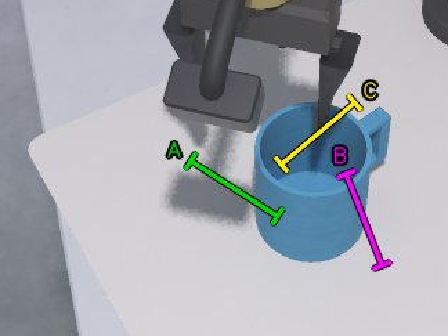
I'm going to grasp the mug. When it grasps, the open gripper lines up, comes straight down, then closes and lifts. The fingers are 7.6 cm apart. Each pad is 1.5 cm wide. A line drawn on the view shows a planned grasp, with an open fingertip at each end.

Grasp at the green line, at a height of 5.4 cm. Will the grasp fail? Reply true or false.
true
